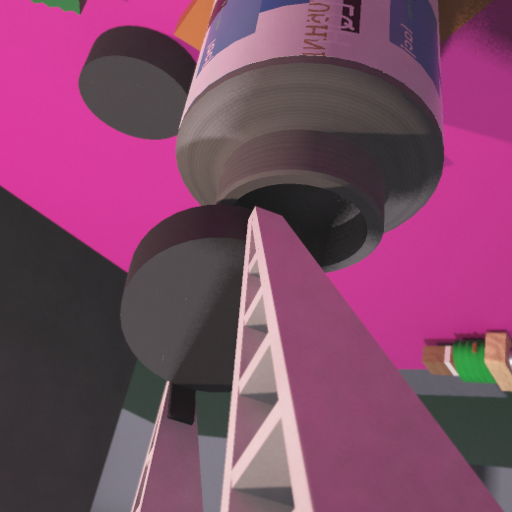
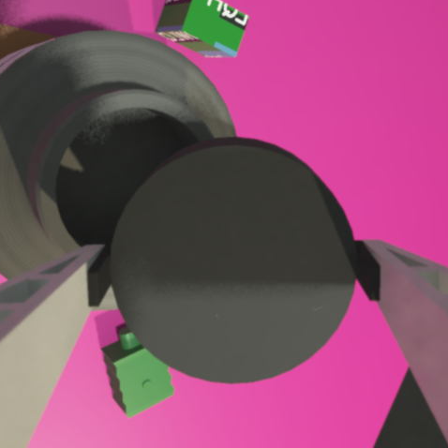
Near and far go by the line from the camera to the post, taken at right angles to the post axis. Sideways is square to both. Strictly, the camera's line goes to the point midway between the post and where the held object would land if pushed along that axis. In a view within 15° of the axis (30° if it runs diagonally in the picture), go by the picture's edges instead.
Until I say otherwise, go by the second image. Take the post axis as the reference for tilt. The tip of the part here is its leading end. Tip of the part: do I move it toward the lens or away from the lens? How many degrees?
Toward the lens, 22°

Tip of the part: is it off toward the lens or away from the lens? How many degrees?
Away from the lens, 22°

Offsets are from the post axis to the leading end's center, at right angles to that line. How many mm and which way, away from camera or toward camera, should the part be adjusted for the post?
25 mm toward the camera.

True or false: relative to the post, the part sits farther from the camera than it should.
True

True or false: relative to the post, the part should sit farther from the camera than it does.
False

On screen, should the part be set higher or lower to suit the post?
higher

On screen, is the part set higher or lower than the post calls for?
lower

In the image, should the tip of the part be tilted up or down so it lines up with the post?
down

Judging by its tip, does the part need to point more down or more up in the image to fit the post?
down
